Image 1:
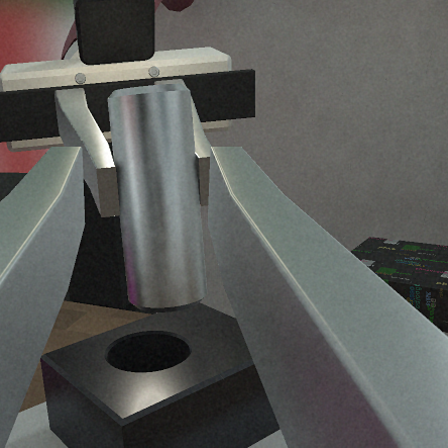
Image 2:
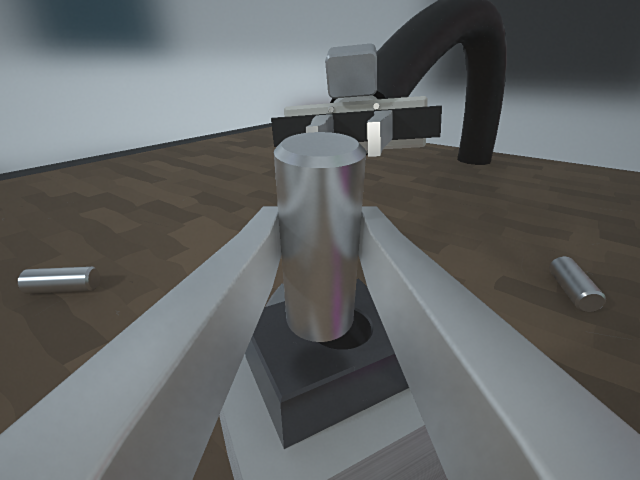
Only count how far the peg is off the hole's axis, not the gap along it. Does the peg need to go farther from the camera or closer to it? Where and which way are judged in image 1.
Closer to the camera, by 9.3 mm.
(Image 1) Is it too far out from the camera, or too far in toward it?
Too far out from the camera, 9.3 mm.
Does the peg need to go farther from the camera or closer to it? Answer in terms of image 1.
Closer to the camera, by 9.3 mm.
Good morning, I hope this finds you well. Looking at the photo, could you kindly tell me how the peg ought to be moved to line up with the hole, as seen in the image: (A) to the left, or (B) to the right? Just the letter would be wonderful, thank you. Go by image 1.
A
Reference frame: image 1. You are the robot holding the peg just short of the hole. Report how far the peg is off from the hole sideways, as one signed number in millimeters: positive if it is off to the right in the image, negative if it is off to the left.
+7.1 mm
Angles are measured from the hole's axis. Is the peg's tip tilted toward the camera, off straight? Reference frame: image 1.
Yes.
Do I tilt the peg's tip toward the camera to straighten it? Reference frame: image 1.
No.
